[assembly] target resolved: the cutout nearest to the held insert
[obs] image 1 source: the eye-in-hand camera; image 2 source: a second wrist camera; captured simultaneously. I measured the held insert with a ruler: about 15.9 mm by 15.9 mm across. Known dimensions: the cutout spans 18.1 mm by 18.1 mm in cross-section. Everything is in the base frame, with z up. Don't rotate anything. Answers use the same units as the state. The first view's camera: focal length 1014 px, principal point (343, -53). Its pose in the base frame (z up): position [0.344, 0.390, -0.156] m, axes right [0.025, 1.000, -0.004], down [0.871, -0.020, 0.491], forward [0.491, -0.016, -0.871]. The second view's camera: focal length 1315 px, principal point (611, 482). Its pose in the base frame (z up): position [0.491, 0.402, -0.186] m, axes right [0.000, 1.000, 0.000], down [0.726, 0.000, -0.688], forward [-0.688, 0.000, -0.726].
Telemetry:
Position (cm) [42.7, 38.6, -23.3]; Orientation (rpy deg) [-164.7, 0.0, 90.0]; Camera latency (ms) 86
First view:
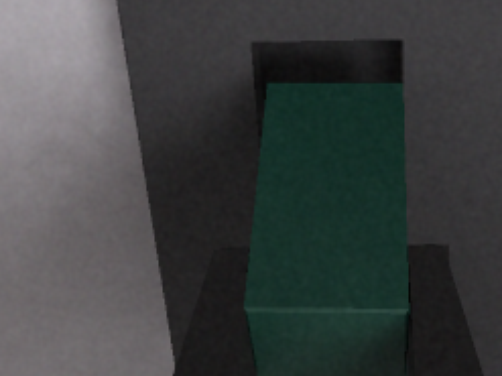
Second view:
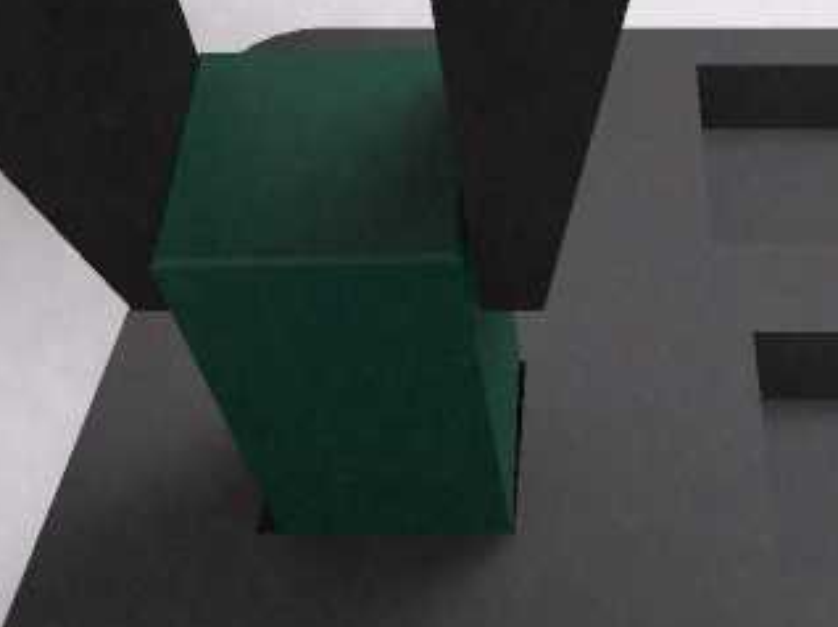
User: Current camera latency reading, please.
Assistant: 86 ms
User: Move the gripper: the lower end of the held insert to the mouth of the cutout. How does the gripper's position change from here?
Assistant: [-0.2, -0.1, -0.2]
